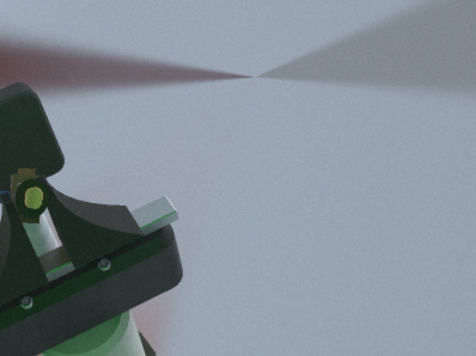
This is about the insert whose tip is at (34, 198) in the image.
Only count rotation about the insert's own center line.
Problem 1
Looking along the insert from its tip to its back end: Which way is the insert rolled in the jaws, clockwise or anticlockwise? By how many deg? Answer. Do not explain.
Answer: clockwise, 29 degrees

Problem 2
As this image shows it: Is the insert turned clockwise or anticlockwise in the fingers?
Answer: clockwise

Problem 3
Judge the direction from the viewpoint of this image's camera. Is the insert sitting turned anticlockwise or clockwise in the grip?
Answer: clockwise
